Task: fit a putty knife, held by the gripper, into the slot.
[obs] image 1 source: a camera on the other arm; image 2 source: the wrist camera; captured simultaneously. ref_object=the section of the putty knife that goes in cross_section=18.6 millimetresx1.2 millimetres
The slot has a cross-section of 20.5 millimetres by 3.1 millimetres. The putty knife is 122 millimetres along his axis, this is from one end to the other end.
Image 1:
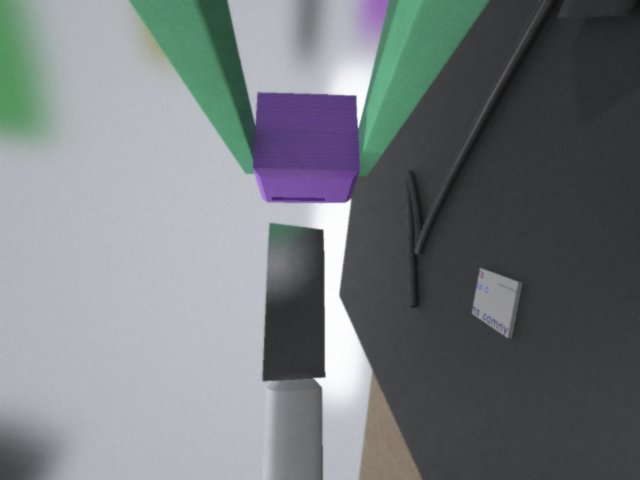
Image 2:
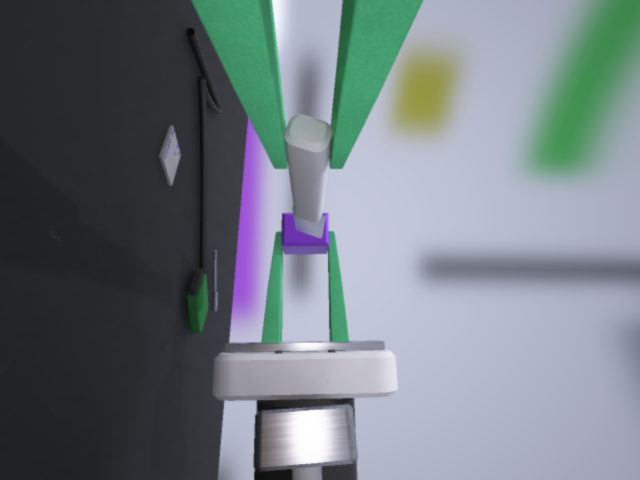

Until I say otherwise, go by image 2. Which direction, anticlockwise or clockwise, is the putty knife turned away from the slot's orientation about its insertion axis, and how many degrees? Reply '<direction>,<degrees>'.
clockwise,19
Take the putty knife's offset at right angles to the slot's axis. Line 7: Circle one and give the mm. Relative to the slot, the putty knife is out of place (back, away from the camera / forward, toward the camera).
Forward, toward the camera, 16.0 mm
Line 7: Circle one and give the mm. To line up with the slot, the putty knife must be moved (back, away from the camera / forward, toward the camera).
Back, away from the camera, 16.0 mm
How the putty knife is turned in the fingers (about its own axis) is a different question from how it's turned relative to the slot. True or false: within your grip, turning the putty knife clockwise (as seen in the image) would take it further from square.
True
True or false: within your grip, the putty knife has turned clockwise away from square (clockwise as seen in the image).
True
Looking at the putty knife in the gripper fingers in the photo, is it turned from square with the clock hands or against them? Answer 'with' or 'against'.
with
